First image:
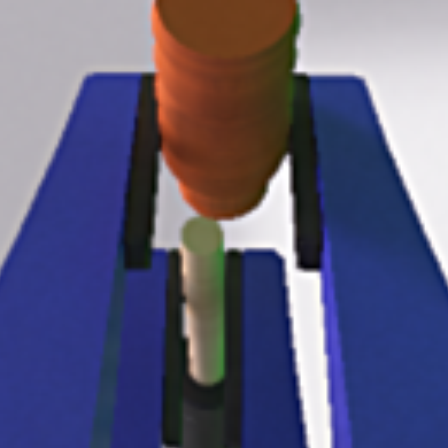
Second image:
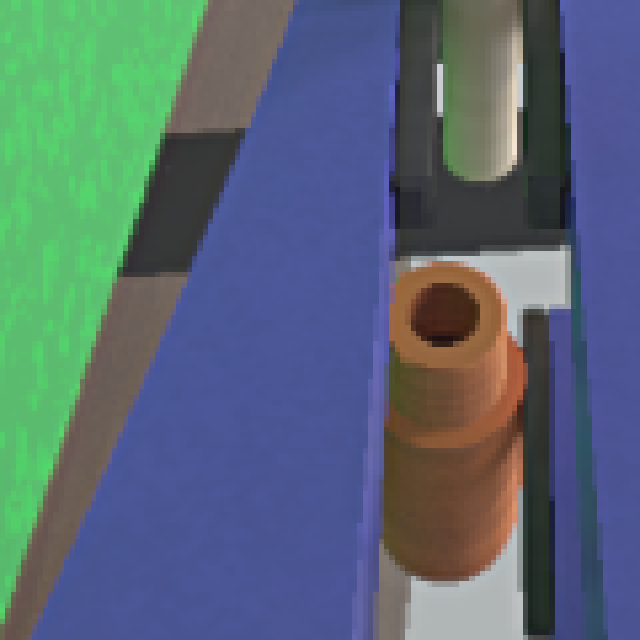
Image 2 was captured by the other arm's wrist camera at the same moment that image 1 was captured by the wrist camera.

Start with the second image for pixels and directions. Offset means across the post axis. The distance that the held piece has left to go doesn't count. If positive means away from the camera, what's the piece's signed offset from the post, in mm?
-2 mm
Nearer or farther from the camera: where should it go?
farther
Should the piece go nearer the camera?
No
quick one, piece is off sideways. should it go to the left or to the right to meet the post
to the right
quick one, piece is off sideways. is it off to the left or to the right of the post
to the left
